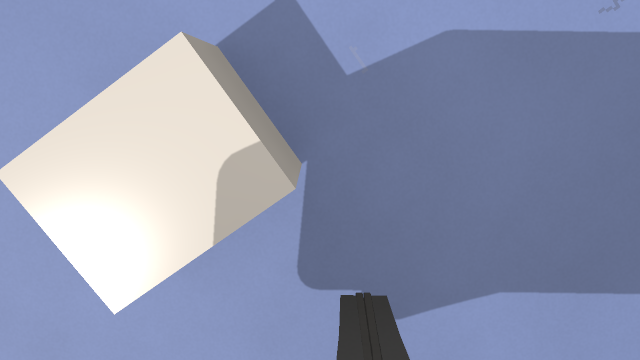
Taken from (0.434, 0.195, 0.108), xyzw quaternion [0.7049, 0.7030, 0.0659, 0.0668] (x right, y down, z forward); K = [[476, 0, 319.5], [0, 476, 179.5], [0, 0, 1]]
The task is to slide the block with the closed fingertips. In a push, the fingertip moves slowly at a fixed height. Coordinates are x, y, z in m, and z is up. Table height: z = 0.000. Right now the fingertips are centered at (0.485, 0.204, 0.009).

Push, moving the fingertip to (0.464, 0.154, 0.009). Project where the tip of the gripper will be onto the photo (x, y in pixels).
(132, 229)

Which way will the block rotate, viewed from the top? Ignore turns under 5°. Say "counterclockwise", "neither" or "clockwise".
clockwise
